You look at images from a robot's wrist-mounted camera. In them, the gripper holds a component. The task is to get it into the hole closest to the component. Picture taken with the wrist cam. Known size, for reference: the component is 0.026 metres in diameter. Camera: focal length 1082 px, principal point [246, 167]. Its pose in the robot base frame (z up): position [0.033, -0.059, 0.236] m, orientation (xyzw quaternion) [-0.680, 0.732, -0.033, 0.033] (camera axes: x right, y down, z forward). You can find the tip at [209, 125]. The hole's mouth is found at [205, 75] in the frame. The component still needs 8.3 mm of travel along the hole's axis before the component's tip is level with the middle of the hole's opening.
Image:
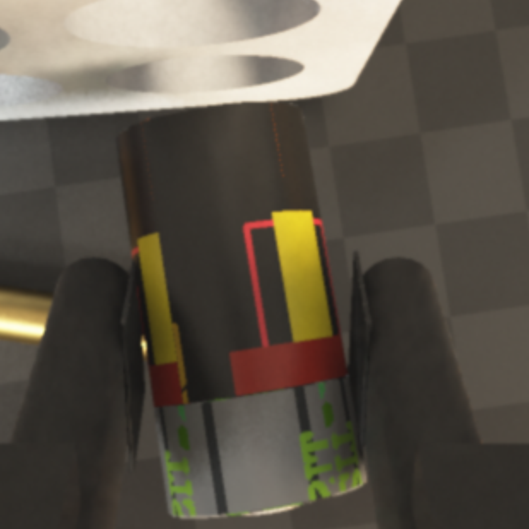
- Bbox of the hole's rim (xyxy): [106, 54, 304, 93]
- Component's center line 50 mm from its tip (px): [268, 497]
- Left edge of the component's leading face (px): [115, 139]
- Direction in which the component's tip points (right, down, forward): [-0.16, -0.97, 0.17]
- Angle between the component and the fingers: 55.4 degrees
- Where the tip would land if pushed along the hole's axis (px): [204, 65]

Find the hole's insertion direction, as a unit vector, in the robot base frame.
[1.00, 0.00, 0.00]

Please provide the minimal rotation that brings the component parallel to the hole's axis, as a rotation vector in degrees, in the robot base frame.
[0, -4, -5]

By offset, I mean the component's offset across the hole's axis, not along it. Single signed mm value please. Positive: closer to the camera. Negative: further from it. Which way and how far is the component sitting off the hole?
7.8

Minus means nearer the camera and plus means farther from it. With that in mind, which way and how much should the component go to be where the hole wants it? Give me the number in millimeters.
+7.8 mm

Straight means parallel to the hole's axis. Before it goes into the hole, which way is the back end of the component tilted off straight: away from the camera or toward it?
The back end is tilted 4.4° toward the camera.

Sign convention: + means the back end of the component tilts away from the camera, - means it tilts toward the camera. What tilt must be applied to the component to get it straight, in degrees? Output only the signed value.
+4.4

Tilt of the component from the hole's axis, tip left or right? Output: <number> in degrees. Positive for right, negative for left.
-4.9

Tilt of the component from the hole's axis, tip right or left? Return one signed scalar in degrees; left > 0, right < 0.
+4.9
